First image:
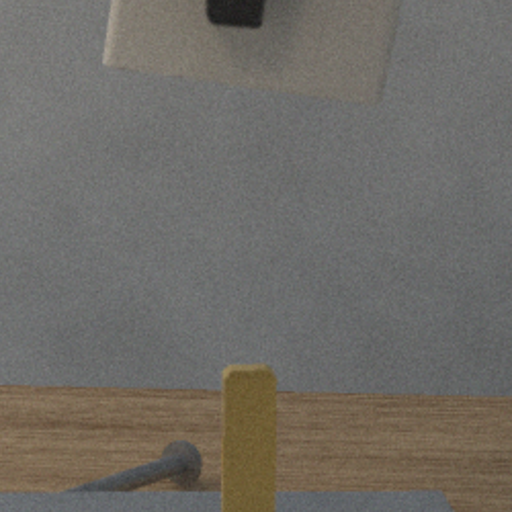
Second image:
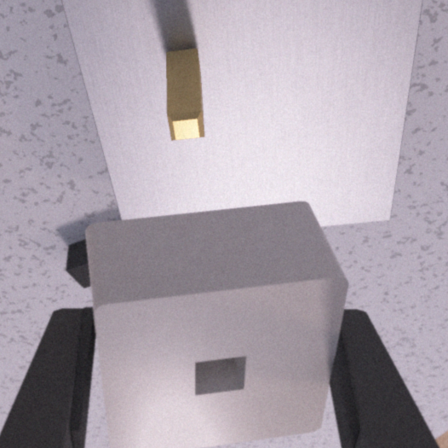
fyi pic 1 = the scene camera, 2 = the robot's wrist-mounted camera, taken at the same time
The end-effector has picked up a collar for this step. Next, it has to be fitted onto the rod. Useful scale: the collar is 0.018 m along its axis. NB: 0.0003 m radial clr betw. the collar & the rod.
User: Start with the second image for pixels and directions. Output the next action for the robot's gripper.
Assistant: Tilt the collar's rear end 9° to the left and 10° away from the viewer, pivoting on its leading end. Roll it 7° anticlockwise, as seen from its rear end. Move the collar 1 mm to the left. Then push it straight on.
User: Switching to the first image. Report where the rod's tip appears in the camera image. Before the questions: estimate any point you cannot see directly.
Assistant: x=249, y=367
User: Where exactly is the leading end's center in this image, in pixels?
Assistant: x=251, y=61
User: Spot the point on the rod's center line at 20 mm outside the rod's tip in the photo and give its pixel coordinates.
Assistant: x=250, y=219
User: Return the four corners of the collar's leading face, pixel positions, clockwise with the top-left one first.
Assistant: x=138, y=21, x=390, y=56, x=381, y=107, x=100, y=66
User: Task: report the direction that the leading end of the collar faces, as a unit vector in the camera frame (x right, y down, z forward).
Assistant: [-0.08, 0.91, 0.40]
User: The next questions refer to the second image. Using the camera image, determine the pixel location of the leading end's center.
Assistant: x=198, y=293
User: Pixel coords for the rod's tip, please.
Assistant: x=186, y=129
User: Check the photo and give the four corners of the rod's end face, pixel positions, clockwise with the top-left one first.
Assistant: x=172, y=121, x=196, y=119, x=199, y=137, x=175, y=139
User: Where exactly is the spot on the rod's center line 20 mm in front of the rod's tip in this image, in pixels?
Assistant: x=189, y=202
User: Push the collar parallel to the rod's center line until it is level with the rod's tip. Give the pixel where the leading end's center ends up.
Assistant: x=191, y=129
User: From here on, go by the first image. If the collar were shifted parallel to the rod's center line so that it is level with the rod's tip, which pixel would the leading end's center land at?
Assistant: x=248, y=368
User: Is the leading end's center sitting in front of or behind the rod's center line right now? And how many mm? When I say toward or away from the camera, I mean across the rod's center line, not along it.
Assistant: 1 mm in front
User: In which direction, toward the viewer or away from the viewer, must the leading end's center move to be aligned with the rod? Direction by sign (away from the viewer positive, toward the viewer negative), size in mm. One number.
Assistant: 1
